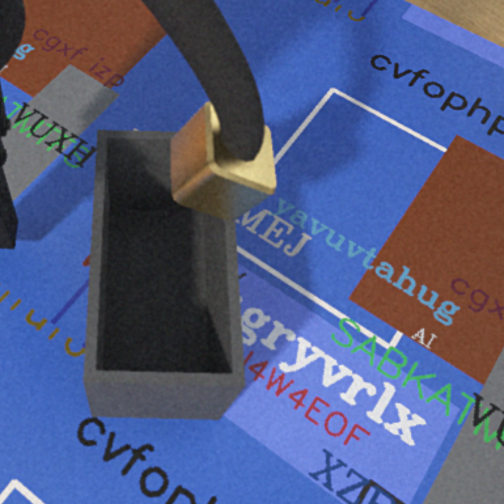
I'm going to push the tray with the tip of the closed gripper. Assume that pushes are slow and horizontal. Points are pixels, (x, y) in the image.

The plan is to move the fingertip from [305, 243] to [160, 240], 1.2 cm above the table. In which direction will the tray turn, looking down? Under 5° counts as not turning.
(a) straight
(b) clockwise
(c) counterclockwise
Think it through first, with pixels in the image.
In the image, it goes mostly left.
The center of mass is at [158, 281]. Projected to the push's height, it's at [157, 293].
The push's line passes above the center of mass.
Pushing left, above the center of mass, turns it counterclockwise.
Answer: c
